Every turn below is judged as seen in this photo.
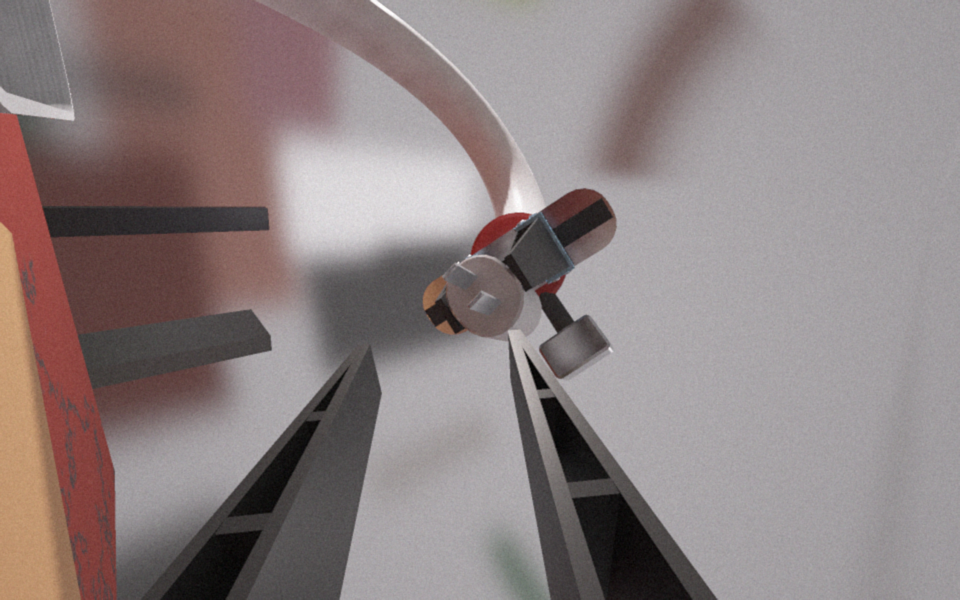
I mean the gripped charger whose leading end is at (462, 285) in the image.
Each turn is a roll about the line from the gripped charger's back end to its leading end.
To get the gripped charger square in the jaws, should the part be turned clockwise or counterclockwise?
Clockwise
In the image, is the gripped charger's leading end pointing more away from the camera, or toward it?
Toward
